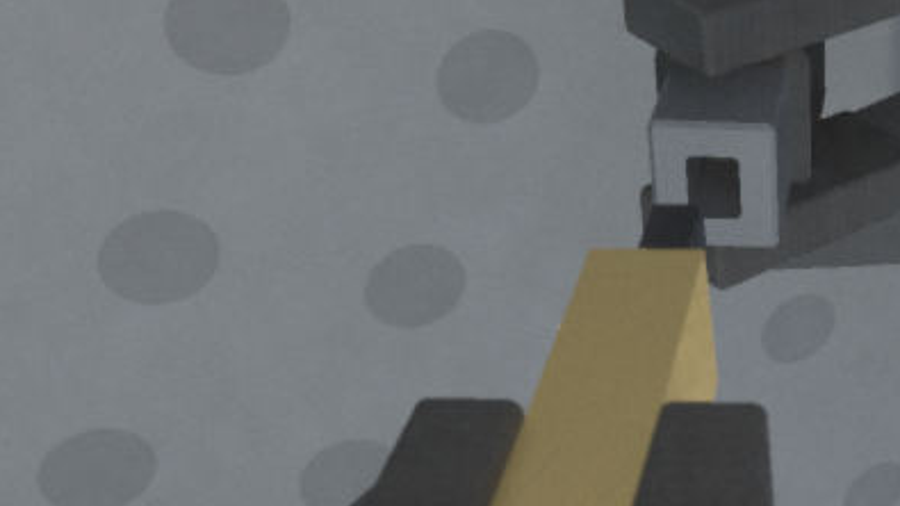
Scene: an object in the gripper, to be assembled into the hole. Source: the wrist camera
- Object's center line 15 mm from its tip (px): (637, 377)

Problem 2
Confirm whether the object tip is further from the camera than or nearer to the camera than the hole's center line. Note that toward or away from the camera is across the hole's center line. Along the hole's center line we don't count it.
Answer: Nearer

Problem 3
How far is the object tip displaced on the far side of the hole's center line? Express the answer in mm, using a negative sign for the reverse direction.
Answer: -4.7
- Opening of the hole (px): (713, 188)

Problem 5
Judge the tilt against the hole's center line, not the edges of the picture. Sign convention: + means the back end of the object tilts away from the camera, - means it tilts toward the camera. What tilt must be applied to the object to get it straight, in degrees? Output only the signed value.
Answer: -2

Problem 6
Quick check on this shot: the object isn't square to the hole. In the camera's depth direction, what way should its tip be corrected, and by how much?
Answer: Away from the camera, 2°
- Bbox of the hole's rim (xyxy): [685, 155, 741, 219]
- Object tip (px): (680, 233)

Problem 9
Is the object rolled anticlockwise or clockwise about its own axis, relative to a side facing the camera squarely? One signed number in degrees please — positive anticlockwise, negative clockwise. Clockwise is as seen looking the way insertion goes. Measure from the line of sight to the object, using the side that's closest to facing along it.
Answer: 19

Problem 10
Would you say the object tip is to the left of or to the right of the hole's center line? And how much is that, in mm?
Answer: 1.3 mm left

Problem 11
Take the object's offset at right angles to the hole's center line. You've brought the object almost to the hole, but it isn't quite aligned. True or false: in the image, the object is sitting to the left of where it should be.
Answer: True
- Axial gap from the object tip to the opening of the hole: 14.4 mm
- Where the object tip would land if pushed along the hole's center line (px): (712, 131)
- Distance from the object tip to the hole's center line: 4.9 mm
